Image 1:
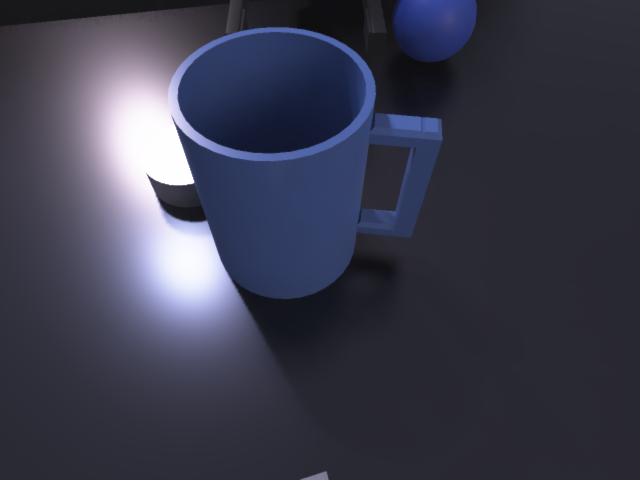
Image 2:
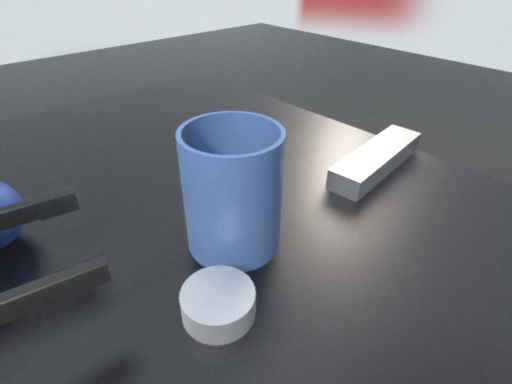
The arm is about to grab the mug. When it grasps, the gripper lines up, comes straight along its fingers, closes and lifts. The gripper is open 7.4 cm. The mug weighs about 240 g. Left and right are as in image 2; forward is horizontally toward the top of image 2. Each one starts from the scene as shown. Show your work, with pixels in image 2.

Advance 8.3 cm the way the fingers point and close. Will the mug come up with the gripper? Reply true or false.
Open fingertips: (181, 170) and (224, 215)
Their height above the table: 5.1 cm
Way in: a finger hits the mug at (215, 227).
Answer: false

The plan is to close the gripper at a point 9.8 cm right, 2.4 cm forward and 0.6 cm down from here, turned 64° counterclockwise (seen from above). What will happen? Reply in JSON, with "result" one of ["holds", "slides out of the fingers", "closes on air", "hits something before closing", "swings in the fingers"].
Open fingertips: (185, 218) and (285, 211)
Their height above the table: 4.5 cm
Way in: clear.
The fingers overlap it by 1.5 cm from their tips.
They meet a corner or a slope.
That's too steep for friction to hold.
Answer: {"result": "slides out of the fingers"}
